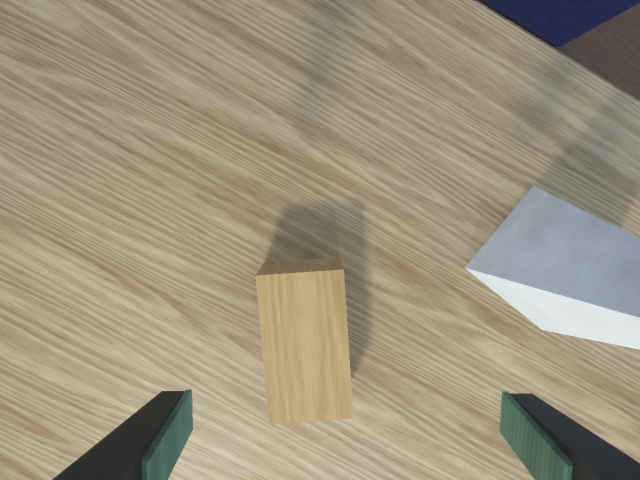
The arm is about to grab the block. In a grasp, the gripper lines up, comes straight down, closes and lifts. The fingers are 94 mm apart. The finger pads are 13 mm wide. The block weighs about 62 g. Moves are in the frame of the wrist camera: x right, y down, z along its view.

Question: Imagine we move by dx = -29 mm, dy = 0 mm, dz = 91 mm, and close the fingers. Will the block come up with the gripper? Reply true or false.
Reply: true

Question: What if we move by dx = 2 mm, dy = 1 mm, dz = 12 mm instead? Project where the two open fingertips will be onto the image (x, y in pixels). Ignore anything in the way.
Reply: [209, 400] and [492, 402]

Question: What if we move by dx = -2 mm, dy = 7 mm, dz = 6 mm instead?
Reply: [192, 424] and [486, 426]

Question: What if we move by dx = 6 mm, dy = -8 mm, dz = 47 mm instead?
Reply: [239, 345] and [468, 347]

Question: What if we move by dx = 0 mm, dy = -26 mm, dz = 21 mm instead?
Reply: [209, 313] and [476, 315]
